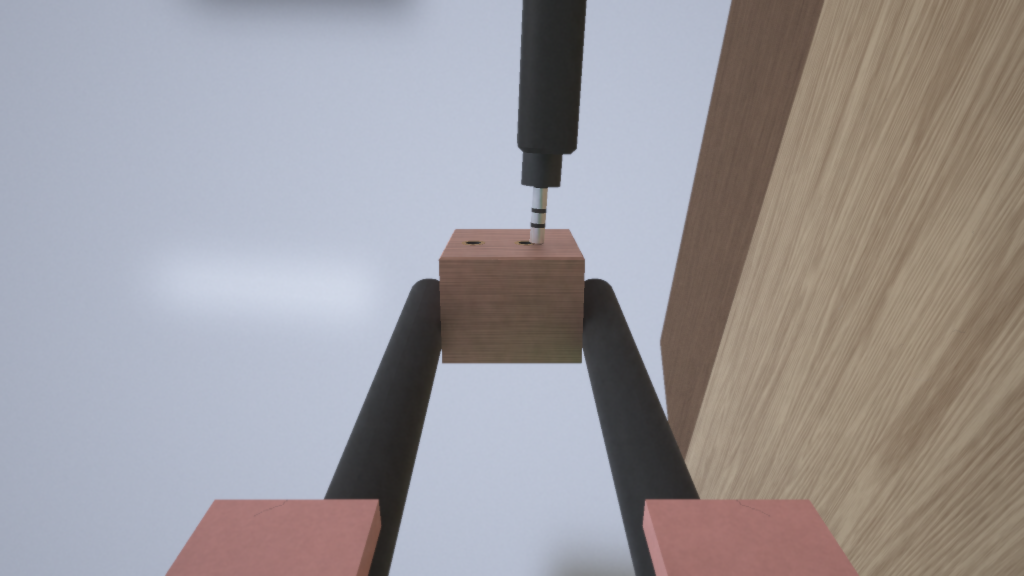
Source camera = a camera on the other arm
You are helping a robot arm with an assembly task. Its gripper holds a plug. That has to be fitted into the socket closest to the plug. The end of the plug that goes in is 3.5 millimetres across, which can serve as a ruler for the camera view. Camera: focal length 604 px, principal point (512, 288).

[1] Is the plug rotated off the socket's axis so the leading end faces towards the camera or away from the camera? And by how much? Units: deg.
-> 0 degrees
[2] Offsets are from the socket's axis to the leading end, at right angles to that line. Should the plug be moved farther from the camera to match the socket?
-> Yes
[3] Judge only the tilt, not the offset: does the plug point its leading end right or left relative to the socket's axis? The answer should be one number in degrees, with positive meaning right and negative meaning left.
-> -3
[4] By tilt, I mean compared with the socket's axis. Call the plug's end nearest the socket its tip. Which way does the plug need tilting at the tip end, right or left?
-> Right
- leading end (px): (536, 244)
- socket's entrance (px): (526, 242)
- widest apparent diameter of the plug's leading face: 10 px
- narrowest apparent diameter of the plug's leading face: 2 px
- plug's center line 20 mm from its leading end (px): (542, 158)
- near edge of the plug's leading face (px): (536, 245)
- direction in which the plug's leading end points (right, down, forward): [-0.05, 0.96, 0.27]
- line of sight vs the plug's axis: 79 degrees
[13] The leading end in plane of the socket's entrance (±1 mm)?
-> yes
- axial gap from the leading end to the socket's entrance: 0.2 mm
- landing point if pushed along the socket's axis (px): (536, 245)
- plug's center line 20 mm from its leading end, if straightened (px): (537, 158)
